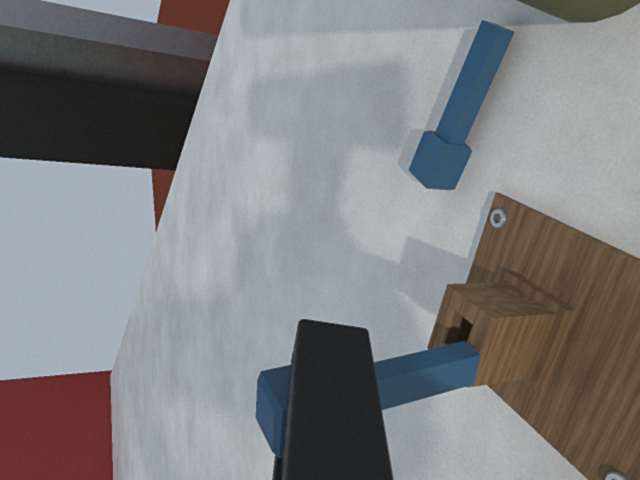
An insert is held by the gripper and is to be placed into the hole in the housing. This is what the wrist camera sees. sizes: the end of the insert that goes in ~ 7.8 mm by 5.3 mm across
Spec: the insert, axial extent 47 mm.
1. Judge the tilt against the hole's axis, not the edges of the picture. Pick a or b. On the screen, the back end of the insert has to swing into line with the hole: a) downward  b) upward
b
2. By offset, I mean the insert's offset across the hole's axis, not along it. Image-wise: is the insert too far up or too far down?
Too far down
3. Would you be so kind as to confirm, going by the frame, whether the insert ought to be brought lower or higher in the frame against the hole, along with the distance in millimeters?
Higher, 6.4 mm
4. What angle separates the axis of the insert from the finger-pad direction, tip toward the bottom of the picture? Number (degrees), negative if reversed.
-5
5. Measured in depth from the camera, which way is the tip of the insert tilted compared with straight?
Toward the camera
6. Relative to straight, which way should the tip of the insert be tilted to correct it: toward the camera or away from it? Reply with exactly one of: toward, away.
away
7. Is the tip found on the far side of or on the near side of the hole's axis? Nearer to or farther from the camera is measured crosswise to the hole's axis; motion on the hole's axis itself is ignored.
near side
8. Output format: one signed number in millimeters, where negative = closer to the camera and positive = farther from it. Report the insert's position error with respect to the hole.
-4.4
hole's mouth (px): (456, 334)
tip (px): (469, 362)
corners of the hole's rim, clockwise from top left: (453, 310), (471, 325), (459, 358), (443, 343)
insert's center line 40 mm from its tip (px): (300, 405)
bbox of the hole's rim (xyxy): [443, 310, 471, 358]
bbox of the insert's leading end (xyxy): [458, 341, 481, 384]
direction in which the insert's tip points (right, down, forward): [0.90, -0.10, 0.43]
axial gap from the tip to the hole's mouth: 1.6 mm
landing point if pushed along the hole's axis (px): (474, 362)
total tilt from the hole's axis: 7 deg
